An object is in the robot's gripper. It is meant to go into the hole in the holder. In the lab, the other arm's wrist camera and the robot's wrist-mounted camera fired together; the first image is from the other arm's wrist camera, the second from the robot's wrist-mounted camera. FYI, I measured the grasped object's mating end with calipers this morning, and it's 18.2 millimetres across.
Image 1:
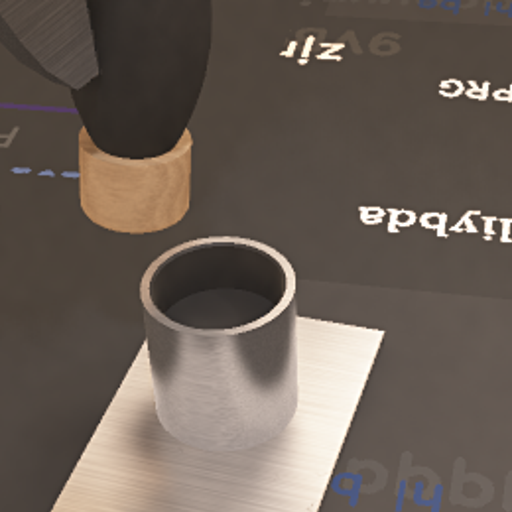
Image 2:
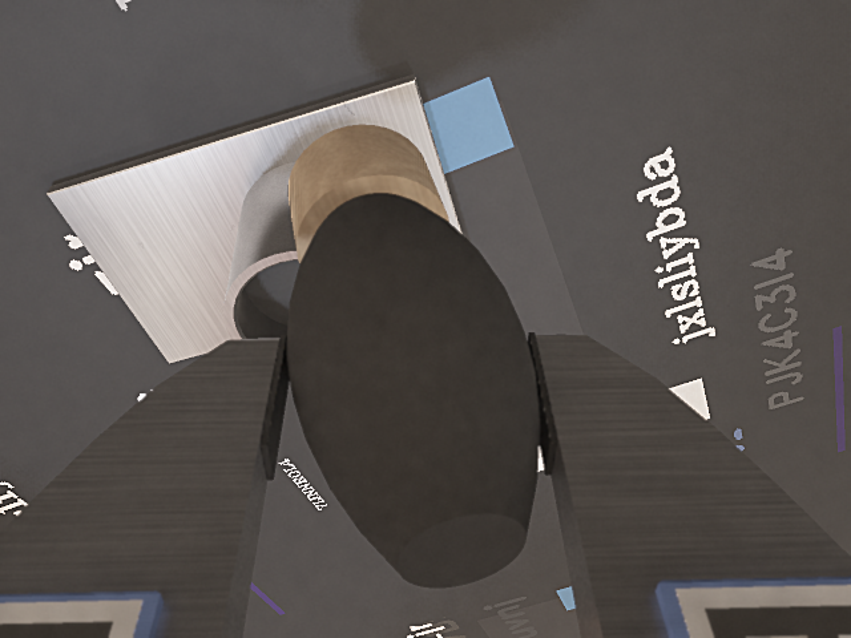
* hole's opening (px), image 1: [217, 284]
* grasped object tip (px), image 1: [134, 205]
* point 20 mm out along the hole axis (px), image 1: [209, 176]
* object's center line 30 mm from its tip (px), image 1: [135, 31]
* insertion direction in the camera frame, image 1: [0.06, 0.68, 0.73]
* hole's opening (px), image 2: [307, 317]
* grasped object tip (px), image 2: [358, 185]
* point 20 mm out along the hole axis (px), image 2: [303, 418]
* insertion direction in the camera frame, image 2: [-0.09, -0.65, 0.76]
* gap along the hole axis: 1 mm
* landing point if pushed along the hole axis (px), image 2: [358, 180]
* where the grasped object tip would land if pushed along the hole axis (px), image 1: [135, 211]
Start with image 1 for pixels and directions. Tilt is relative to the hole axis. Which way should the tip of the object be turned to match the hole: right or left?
Right
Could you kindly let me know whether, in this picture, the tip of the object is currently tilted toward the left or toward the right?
The tip is tilted toward the left.
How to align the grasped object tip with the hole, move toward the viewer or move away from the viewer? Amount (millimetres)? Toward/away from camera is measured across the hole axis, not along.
toward, 21 mm
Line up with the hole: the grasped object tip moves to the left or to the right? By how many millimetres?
right, 12 mm
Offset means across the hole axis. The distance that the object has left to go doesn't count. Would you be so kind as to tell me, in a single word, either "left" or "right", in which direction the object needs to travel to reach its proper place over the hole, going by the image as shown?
right
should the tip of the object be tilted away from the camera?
yes
